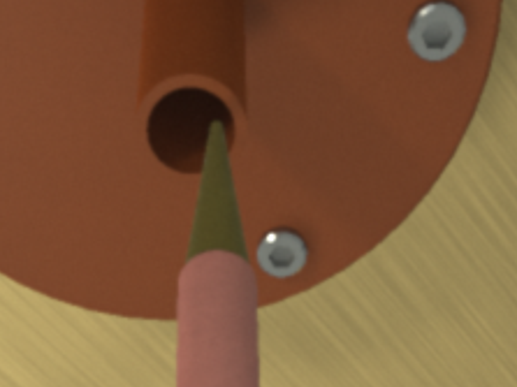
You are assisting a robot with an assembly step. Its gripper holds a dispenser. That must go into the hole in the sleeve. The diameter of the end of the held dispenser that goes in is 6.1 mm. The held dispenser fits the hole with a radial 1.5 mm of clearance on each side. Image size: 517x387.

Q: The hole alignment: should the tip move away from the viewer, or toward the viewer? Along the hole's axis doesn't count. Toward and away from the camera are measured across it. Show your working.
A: Tip at (216, 127), hole at (191, 131)
Gap along the axis ≈ 2.1 mm
Pushed straight in, it lands at (216, 116)
Its miss has a component of 15.5 px toward the viewer
Scale that way ≈ 9.74 px/mm
Offset = 15.5 / 9.74 = 1.6 mm
So: away
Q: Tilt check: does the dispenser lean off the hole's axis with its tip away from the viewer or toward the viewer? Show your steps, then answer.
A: If it were straight, the dispenser would be seen about 27° from end-on
It's seen about 29° from end-on
Its tail end leans 29 - 27 = 2° away from the viewer, so its tip points toward the viewer
So: toward
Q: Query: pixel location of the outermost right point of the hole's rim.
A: (235, 132)
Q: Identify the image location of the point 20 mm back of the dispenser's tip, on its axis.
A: (217, 243)
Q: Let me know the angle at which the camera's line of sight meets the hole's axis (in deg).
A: 27°
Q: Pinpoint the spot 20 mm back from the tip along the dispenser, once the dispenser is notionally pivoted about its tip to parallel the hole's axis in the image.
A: (216, 236)
